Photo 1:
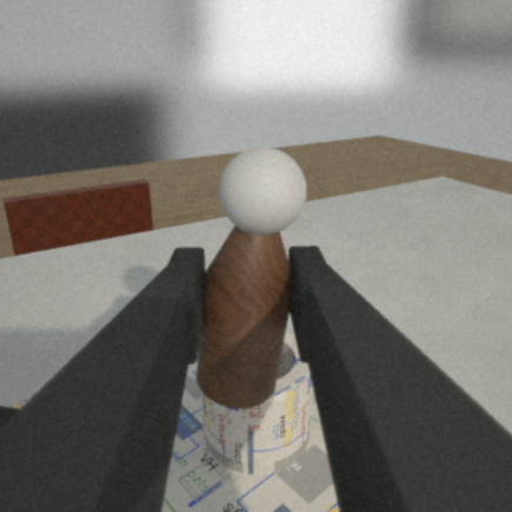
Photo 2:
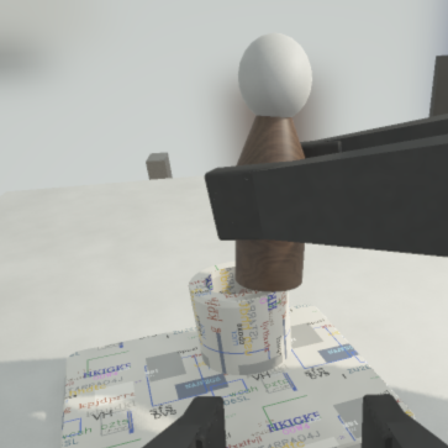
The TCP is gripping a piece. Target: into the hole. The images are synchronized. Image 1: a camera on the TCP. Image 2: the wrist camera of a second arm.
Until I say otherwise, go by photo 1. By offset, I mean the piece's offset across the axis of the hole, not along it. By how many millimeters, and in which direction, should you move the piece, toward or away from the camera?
16.1 mm away from the camera
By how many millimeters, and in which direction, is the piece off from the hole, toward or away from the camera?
16.1 mm toward the camera
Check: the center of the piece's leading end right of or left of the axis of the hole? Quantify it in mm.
left, 6.7 mm
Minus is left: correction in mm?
6.7 mm
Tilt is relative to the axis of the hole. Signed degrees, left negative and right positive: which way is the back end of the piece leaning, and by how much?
+7.1°
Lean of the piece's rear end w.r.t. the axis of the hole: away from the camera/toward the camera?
toward
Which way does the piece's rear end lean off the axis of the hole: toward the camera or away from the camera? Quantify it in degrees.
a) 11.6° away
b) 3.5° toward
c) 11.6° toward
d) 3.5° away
b
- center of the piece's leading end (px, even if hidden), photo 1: [236, 379]
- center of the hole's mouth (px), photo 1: [256, 357]
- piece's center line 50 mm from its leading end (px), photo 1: [256, 232]
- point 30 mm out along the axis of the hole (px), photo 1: [256, 278]
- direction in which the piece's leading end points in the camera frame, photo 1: [-0.11, 0.90, 0.42]
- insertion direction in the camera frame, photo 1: [0.01, 0.93, 0.37]
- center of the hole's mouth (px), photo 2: [238, 279]
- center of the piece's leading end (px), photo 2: [268, 281]
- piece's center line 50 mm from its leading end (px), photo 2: [273, 123]
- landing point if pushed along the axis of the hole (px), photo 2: [269, 290]
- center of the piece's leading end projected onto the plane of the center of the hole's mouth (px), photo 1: [236, 389]
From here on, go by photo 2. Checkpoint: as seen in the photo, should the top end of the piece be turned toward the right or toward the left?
left
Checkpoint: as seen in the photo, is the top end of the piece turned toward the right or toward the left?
right
